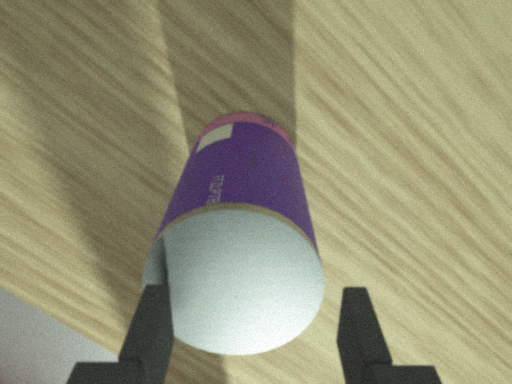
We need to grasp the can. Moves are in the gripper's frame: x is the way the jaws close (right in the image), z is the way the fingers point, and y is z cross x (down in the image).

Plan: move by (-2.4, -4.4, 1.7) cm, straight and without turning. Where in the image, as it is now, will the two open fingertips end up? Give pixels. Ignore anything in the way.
(102, 180) and (274, 181)

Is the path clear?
No
